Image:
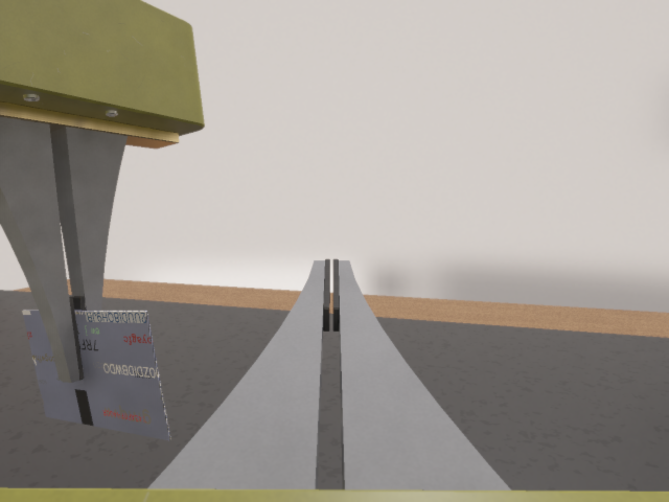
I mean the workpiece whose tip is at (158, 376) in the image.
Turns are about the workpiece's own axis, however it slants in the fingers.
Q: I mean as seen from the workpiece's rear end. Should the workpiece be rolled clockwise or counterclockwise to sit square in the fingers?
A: Counterclockwise
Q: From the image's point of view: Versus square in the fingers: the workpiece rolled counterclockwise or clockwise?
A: Counterclockwise
